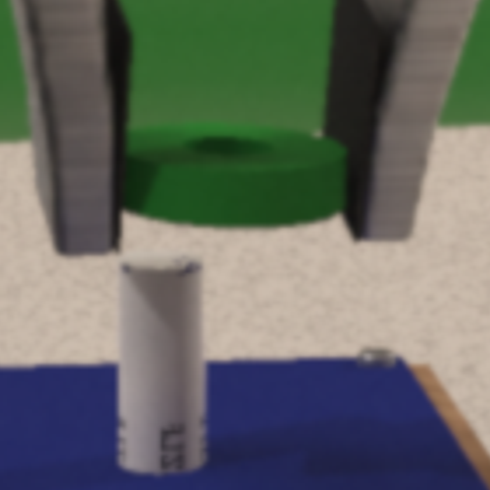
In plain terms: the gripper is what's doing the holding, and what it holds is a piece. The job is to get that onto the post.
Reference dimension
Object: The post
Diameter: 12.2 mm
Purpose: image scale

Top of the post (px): (160, 258)
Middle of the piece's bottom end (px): (225, 202)
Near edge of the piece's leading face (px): (227, 229)
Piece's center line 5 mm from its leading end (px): (227, 166)
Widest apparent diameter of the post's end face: 86 px
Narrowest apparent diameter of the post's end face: 19 px
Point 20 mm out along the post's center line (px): (160, 118)
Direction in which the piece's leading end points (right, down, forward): [-0.04, 0.99, 0.11]
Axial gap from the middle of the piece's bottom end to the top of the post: 11.0 mm
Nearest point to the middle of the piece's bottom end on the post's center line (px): (160, 182)
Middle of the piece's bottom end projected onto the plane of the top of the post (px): (225, 282)
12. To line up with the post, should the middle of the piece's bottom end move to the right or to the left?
Left
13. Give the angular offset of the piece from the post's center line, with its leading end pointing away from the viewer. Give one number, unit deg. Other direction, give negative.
1
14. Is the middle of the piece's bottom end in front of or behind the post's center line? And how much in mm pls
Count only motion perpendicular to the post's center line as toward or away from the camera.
14.4 mm in front
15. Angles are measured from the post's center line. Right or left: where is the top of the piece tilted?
right
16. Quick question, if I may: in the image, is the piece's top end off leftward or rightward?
It is off 2° rightward.
